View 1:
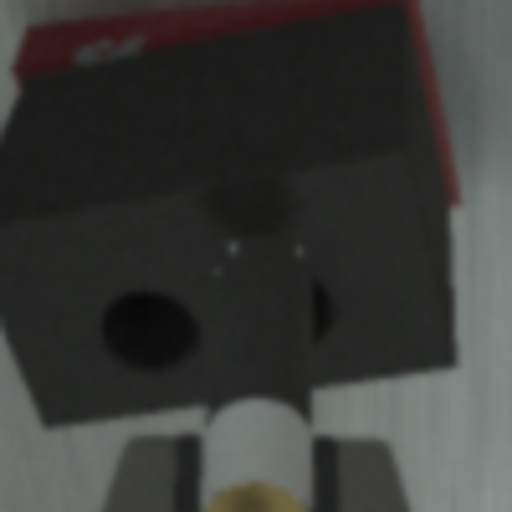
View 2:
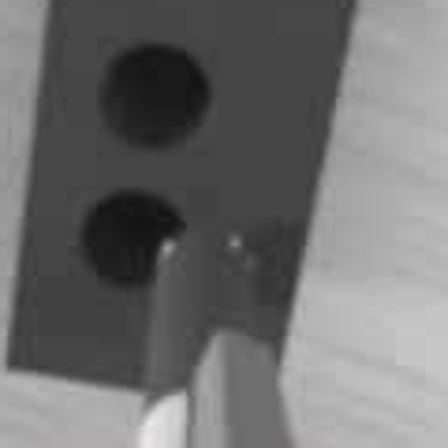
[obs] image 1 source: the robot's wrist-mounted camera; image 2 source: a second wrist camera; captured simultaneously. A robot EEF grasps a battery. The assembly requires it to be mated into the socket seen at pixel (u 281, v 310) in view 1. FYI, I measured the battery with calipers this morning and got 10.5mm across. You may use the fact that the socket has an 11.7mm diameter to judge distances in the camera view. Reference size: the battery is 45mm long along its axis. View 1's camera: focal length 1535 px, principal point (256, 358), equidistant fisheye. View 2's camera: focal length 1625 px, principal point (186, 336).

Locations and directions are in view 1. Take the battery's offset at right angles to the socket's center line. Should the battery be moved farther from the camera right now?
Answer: Yes
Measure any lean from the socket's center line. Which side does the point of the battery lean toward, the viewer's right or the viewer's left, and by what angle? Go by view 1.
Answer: The viewer's left, 3°
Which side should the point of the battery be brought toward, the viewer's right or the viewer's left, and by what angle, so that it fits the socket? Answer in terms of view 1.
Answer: The viewer's right, 3°
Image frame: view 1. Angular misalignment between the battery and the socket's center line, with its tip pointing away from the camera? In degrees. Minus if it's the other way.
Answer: 4
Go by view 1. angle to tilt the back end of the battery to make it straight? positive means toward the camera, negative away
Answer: -4°
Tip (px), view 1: (264, 272)
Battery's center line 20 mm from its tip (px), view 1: (261, 373)
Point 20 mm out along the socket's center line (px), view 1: (269, 419)
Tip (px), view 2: (205, 270)
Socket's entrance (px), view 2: (135, 241)
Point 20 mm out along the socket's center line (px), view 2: (115, 322)
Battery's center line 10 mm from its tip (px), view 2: (203, 317)
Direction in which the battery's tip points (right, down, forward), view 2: [0.03, -0.52, 0.86]
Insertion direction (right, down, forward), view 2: [0.07, -0.45, 0.89]
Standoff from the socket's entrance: 4 mm
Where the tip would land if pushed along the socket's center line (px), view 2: (207, 256)
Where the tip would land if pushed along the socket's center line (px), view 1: (267, 254)
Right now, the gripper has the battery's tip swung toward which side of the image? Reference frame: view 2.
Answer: Left
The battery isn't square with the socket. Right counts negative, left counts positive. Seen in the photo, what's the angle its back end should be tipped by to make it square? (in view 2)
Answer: 3°
